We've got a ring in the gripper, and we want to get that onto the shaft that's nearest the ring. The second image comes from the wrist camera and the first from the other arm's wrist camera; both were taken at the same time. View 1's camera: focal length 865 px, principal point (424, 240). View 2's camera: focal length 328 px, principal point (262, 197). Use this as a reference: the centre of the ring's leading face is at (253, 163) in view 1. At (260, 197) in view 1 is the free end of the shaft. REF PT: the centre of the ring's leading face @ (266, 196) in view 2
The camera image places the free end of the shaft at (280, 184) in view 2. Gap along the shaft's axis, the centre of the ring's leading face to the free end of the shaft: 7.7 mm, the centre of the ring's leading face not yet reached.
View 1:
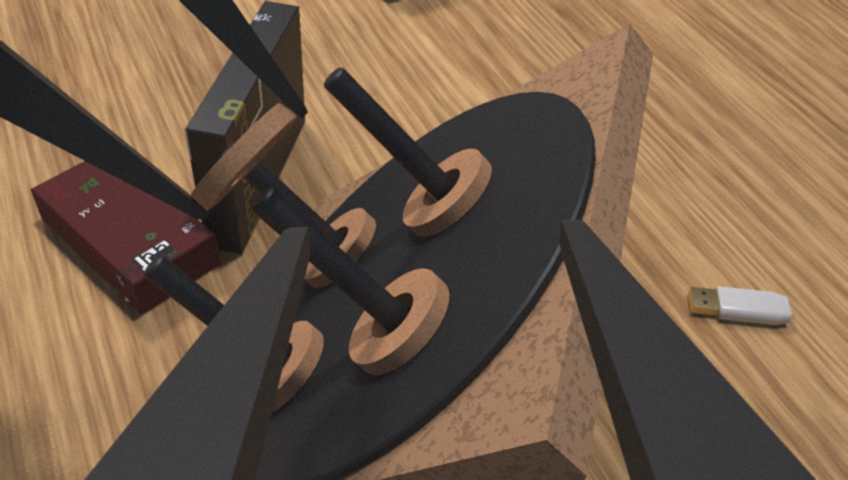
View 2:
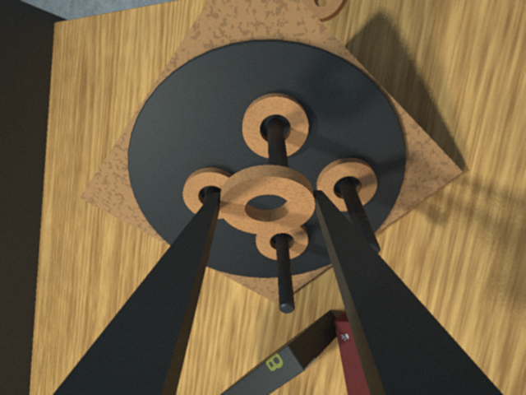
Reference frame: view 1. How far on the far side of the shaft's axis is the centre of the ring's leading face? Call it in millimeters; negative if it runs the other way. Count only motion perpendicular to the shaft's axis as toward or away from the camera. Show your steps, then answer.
View 1: leading end at (253, 163), shaft at (260, 197)
View 2: leading end at (266, 196), shaft at (280, 184)
Let g be the gap along the axis, d the offset away from view 1's camera, and s the offset downward in view 1
s ≈ -5.4 mm
In view 1 it looks 7.3 mm out along the axis: 0.97 g + 0.24 d = 7.3
In view 2 it looks 4.1 mm out along the axis: 0.56 g + 0.83 d - 0.02 s = 4.1
Solving: g = 7.6 mm, d = -0.3 mm
Final answer: -0.3
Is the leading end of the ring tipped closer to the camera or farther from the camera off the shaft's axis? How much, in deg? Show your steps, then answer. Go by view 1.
If it were straight, the ring would be seen about 78° from end-on
It's seen about 93° from end-on
Its back end leans 93 - 78 = 15° farther from the camera, so its leading end points closer to the camera
Final answer: Closer, 15°
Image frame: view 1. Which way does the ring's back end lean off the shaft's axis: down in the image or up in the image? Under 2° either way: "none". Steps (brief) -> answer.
Leading end at (253, 163)
10 mm back along its center line: (225, 137)
If it were straight, that would be at (225, 137)
The difference has a component of 0.7 px up in the image
At about 3.8 px/mm, that's 0.7 / 3.8 = 0.2 mm
Its back end leans asin(0.2 / 10) = 1° that way, so its leading end points down in the image
Final answer: none
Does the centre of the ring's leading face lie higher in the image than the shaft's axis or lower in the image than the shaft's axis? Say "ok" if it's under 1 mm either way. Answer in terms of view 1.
Higher
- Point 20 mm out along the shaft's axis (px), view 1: (204, 146)
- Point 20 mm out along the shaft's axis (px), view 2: (282, 216)
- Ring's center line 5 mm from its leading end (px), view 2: (267, 207)
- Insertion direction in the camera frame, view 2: [-0.01, -0.58, 0.81]
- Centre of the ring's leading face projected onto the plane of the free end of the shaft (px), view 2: (266, 185)
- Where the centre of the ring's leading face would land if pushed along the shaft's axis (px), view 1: (274, 182)
